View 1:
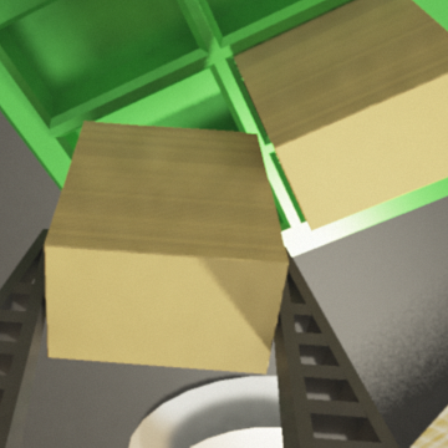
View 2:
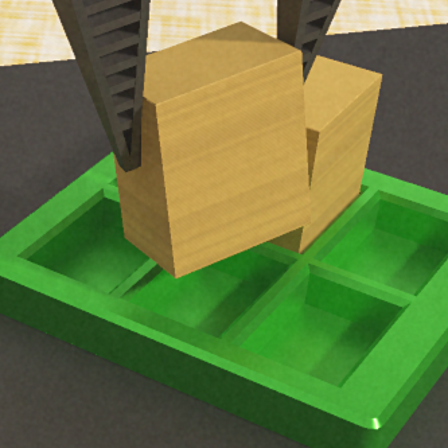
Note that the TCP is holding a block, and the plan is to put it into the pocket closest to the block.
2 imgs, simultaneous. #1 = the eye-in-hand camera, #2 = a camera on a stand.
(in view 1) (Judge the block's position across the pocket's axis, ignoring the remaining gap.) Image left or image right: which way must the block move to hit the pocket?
Image left

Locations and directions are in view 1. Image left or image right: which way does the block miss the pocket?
Image right

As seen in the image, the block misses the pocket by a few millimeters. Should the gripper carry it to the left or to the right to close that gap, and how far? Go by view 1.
To the left, 1 mm

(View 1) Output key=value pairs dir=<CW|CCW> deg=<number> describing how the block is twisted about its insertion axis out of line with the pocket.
dir=CW deg=29.1

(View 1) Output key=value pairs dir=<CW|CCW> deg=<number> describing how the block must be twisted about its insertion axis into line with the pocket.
dir=CCW deg=29.1

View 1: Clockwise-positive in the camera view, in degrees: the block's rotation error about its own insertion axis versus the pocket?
29.1°

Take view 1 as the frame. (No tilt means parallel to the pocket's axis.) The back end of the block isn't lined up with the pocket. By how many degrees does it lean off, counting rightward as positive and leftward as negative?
-6.6°

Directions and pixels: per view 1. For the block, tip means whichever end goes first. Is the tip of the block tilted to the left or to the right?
The tip is tilted to the right.

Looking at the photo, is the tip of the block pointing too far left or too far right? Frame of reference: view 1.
It's pointing too far right.

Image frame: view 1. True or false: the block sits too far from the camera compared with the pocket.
False

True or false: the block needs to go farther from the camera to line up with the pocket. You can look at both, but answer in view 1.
True

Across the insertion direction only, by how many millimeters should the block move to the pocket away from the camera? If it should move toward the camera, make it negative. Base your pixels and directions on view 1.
+1 mm

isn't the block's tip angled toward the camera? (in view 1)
no
